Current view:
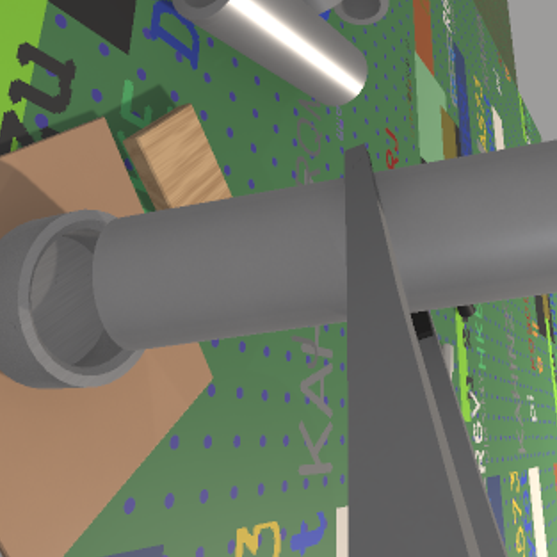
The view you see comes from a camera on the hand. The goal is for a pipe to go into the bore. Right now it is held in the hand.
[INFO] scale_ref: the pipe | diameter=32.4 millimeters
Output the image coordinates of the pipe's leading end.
[129, 282]
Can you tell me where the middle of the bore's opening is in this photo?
[96, 295]
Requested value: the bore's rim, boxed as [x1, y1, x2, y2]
[37, 227, 145, 367]
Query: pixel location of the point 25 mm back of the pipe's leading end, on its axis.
[226, 267]
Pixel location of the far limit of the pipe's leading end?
[160, 279]
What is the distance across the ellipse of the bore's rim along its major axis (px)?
139
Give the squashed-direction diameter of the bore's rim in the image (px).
109
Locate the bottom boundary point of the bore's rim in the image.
[102, 365]
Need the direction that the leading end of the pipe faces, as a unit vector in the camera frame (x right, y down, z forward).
[-0.97, 0.17, 0.17]
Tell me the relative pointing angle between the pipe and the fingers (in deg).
84
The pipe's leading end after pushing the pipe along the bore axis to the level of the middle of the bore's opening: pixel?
[99, 287]
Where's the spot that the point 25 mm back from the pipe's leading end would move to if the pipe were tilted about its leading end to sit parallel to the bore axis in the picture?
[211, 271]
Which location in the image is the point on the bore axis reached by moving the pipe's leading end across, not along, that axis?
[127, 291]
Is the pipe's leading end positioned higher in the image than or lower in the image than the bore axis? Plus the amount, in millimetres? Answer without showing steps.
2 mm higher
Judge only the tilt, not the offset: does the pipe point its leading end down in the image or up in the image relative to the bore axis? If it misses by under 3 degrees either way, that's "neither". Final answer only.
neither
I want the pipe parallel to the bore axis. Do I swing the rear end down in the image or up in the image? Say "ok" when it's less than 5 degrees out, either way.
ok
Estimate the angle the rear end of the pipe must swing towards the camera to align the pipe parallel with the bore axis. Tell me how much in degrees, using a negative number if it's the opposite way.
+16
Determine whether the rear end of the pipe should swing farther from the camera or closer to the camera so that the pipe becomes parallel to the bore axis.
Closer
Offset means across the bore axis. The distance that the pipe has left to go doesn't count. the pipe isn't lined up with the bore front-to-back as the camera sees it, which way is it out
back, away from the camera
